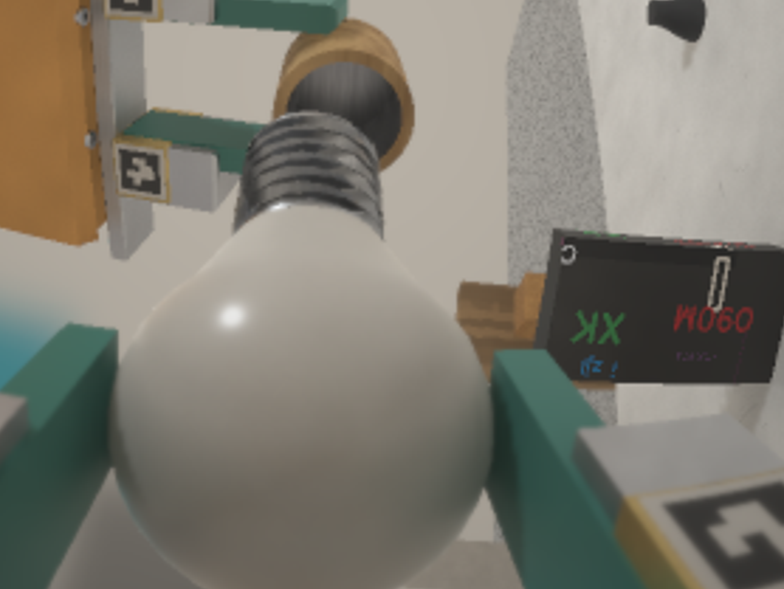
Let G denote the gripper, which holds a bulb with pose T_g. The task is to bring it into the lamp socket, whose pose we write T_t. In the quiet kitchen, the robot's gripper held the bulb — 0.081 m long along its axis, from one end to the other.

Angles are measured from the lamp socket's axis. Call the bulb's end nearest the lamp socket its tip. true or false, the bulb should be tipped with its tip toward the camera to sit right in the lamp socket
false

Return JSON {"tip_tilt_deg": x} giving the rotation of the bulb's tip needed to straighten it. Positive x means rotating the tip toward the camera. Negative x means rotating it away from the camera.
{"tip_tilt_deg": -14}

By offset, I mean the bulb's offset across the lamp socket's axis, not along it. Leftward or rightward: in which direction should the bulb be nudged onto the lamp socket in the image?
Rightward

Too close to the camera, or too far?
Too close.

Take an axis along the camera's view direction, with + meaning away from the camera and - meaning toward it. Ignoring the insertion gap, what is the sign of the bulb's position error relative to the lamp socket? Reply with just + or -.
-

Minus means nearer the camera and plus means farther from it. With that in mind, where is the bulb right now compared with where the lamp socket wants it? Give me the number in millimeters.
-1 mm
